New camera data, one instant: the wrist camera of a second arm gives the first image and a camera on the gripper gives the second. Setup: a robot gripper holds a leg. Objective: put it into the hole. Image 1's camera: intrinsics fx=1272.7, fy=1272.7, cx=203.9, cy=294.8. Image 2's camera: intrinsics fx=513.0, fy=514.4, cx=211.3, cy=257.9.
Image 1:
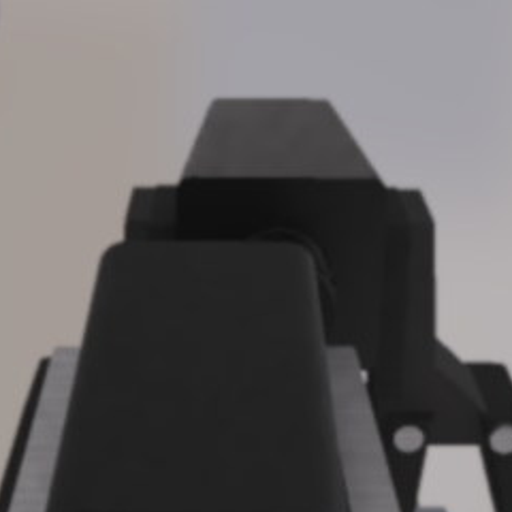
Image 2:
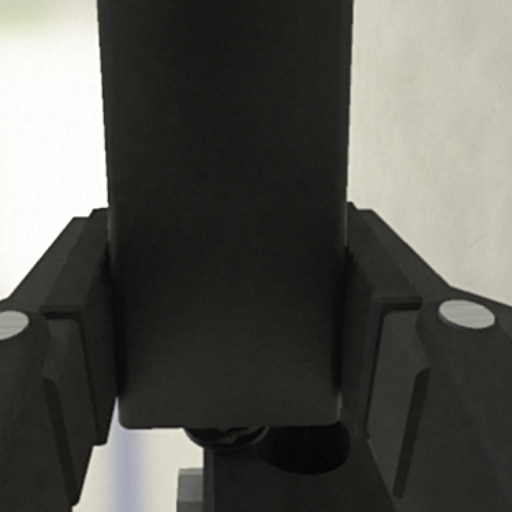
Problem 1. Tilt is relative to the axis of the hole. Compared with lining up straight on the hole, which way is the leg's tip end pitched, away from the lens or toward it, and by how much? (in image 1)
Toward the lens, 4.8°
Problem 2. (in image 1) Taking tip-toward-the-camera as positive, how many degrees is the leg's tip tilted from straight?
4.8 degrees
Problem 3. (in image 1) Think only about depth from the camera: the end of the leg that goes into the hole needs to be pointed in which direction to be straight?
Away from the camera
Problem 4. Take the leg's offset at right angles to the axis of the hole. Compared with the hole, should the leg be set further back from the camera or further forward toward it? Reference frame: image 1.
Further back
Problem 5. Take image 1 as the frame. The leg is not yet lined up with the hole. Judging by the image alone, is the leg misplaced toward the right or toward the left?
Toward the right
